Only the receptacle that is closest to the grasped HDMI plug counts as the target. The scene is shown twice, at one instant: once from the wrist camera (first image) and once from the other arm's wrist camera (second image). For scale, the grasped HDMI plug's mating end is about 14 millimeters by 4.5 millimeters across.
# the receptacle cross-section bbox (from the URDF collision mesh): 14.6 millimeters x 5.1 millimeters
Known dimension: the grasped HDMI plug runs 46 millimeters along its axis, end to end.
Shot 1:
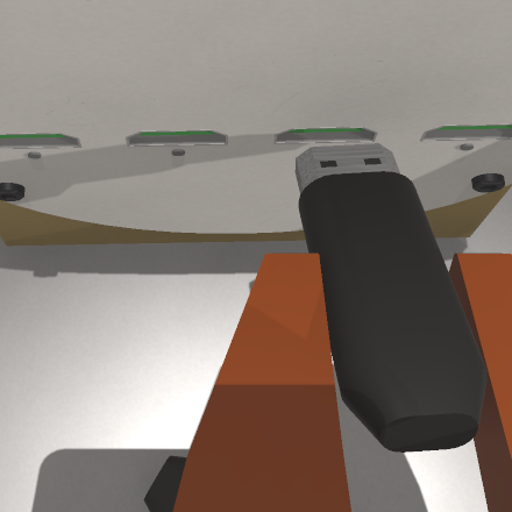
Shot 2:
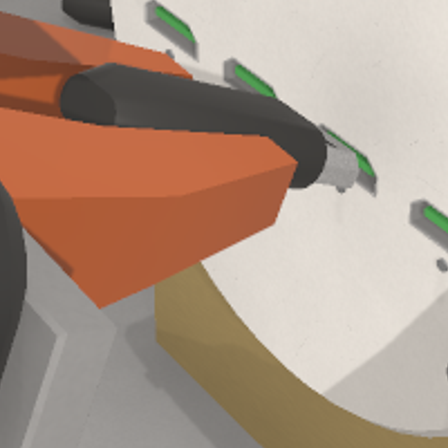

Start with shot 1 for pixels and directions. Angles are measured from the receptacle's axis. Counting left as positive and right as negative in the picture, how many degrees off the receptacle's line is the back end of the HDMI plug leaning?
-7°

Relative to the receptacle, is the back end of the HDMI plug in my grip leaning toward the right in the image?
Yes

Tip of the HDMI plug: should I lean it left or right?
Right.

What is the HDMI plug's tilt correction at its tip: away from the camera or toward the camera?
The tip needs 30° toward the camera.

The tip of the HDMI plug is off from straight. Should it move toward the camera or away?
toward

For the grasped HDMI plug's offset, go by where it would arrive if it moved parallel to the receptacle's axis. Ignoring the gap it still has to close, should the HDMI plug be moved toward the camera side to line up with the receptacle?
No

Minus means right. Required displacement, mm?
2.3 mm
